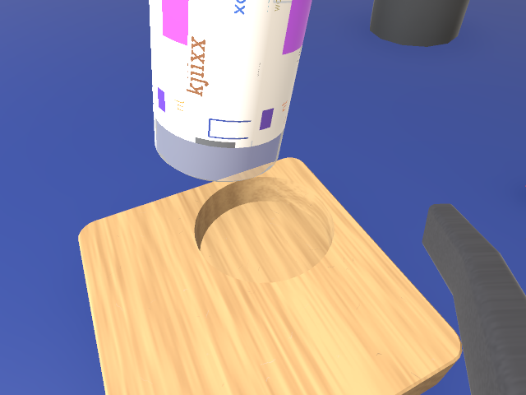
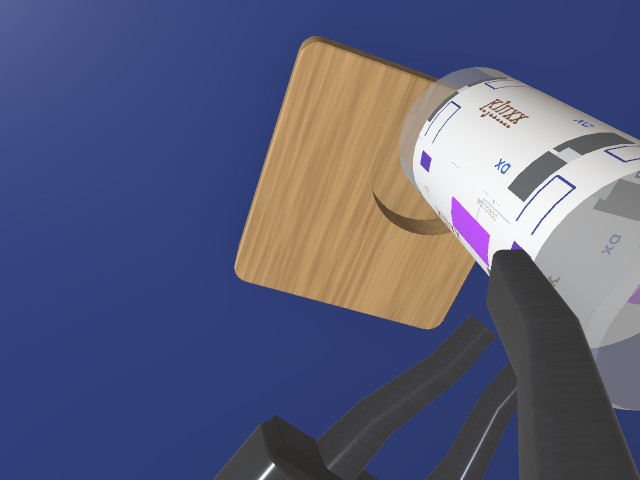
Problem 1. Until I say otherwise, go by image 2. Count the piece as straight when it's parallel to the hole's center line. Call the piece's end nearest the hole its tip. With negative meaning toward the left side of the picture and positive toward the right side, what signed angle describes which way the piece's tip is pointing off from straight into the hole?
-10.2°
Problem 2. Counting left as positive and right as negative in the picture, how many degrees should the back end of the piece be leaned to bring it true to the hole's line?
10.2°
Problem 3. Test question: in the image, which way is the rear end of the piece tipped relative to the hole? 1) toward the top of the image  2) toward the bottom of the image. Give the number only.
2
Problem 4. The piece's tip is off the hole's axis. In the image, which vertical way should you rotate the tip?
Down
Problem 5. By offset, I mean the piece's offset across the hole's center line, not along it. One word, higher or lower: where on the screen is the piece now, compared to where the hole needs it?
higher
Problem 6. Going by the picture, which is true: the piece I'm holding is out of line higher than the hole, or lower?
higher
